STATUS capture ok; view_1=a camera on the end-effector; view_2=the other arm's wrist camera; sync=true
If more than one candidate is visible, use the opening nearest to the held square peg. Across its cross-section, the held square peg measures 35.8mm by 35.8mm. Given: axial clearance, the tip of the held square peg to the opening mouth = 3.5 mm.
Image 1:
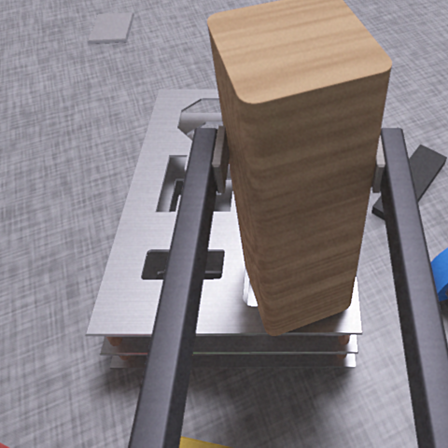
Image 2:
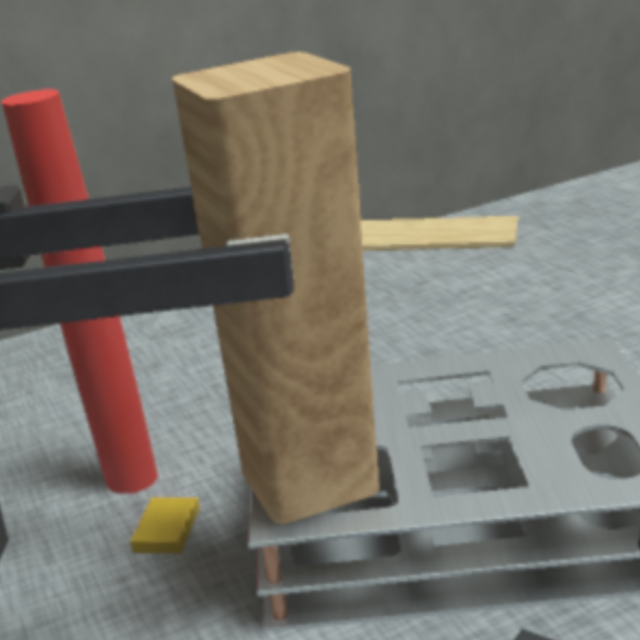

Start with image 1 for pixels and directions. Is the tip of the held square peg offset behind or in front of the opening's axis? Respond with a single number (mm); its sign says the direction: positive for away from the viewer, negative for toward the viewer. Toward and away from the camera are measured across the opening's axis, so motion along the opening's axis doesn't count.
-9.6

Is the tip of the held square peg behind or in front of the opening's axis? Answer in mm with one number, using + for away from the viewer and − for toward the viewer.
-9.6

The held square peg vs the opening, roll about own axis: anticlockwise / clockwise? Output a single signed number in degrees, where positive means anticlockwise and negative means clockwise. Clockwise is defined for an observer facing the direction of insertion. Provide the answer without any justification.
20

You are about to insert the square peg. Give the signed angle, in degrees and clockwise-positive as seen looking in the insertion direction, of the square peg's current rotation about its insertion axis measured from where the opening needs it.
-20°

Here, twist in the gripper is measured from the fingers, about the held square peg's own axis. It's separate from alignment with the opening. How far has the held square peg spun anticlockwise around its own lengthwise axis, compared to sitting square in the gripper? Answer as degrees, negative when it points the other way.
20

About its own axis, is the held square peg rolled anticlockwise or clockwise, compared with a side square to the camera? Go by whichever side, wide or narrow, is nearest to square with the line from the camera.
anticlockwise

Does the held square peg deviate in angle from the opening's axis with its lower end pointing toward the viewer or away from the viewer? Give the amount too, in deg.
0°
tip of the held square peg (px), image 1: (296, 280)
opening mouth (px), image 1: (288, 263)
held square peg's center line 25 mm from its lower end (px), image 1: (296, 248)
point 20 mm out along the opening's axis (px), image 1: (287, 238)
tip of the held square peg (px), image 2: (308, 480)
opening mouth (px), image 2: (338, 479)
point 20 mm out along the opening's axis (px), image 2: (333, 427)
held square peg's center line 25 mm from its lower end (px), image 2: (300, 412)
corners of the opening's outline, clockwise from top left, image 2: (282, 455), (387, 444), (400, 506), (284, 518)
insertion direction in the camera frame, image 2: [0.11, 0.80, 0.59]
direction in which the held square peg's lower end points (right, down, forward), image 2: [0.11, 0.80, 0.59]
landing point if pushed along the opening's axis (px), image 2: (309, 489)
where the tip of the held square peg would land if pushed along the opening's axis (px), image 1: (296, 284)
